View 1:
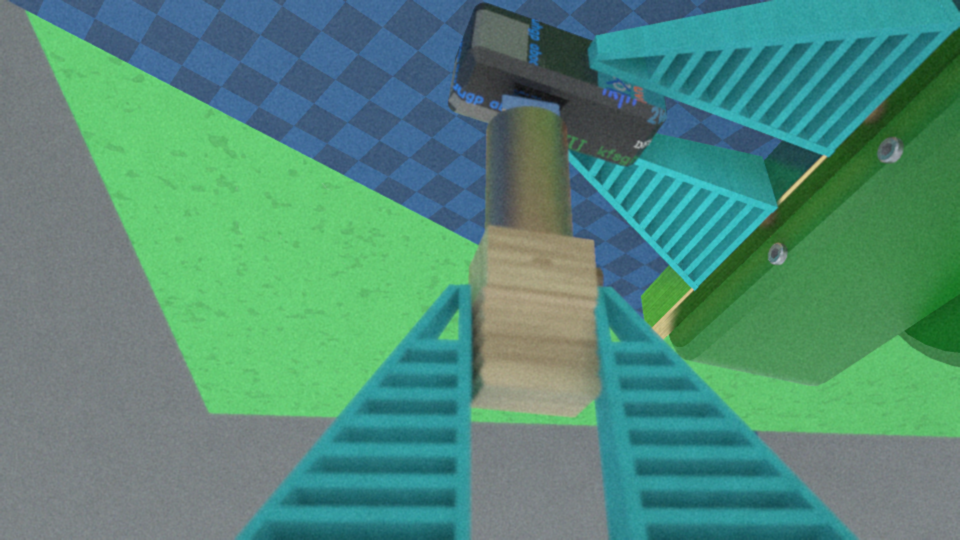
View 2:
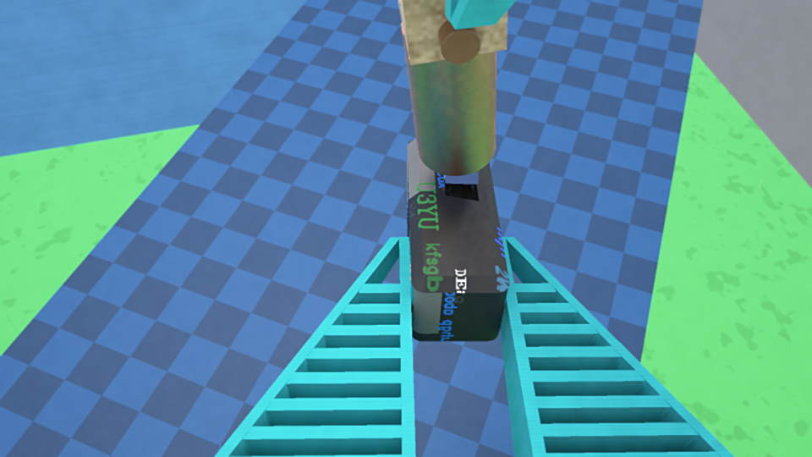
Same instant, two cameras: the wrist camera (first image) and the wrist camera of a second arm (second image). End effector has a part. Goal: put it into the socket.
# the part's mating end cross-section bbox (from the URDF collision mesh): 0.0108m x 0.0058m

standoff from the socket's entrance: 2.1 mm
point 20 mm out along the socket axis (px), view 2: [469, 90]
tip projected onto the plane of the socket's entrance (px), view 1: [526, 102]
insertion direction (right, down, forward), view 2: [-0.01, 0.69, 0.72]
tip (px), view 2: [457, 166]
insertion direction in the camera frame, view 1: [0.08, -0.78, 0.62]
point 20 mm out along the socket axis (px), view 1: [532, 178]
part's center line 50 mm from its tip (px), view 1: [531, 359]
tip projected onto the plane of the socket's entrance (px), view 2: [456, 174]
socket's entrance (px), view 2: [460, 181]
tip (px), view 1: [526, 109]
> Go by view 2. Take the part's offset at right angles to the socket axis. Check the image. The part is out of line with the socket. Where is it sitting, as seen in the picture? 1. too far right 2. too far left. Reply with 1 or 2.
2
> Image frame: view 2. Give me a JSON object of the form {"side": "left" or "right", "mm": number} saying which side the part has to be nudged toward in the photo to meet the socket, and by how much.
{"side": "right", "mm": 0.8}
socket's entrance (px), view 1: [536, 103]
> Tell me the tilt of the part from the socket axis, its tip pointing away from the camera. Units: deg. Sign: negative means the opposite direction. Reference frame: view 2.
7
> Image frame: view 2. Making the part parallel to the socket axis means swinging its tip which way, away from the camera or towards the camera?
towards
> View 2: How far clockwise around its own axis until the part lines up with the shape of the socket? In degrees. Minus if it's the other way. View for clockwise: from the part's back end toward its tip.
5
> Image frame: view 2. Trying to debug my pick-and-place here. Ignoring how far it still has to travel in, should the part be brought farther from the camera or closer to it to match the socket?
Closer
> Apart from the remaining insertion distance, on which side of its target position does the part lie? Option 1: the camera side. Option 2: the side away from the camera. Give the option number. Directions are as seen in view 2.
2
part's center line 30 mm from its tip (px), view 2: [449, 29]
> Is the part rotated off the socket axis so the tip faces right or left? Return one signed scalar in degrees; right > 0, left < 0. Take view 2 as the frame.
6
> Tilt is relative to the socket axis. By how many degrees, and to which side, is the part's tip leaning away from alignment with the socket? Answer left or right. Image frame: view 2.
6 degrees, right
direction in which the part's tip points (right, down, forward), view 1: [0.02, -0.87, 0.49]
